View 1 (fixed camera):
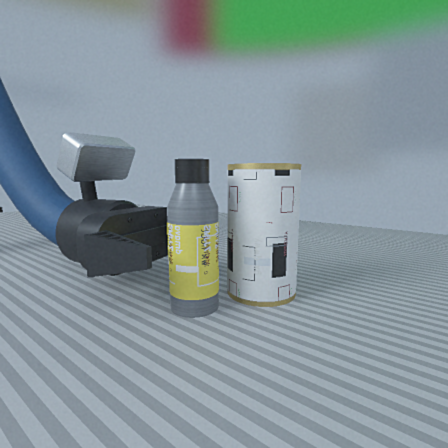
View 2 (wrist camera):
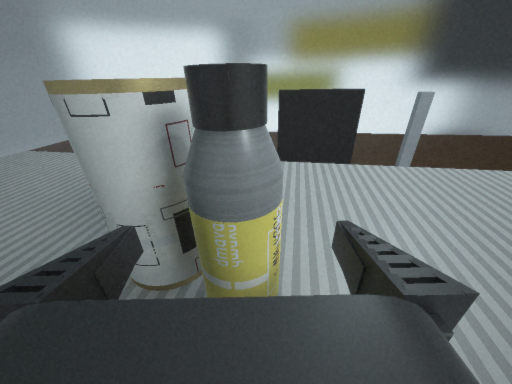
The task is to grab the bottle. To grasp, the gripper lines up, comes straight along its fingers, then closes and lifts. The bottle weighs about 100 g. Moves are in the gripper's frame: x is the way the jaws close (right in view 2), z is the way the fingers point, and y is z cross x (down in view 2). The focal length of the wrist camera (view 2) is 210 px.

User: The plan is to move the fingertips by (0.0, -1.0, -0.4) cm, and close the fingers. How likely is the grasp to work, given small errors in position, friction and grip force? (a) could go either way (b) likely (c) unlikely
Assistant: a

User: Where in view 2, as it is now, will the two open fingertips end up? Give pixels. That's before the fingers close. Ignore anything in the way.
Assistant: (127, 226) and (339, 221)

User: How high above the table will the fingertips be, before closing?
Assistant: 6.5 cm

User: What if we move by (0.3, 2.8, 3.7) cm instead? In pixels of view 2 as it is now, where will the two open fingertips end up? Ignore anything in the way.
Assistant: (181, 233) and (314, 230)

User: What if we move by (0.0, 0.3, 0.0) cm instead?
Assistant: (142, 243) and (333, 238)

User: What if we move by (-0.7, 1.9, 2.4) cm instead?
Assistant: (155, 235) and (304, 232)

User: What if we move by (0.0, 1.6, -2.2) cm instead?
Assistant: (126, 303) and (344, 298)

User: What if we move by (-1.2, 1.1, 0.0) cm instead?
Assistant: (121, 255) and (306, 251)

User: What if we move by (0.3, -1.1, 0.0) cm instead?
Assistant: (139, 218) and (345, 214)
